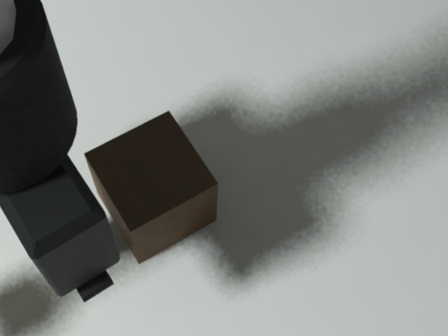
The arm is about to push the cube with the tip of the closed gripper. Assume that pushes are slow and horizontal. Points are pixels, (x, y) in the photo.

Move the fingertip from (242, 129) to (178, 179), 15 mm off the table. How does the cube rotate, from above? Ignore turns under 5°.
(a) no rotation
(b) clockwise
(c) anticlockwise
a
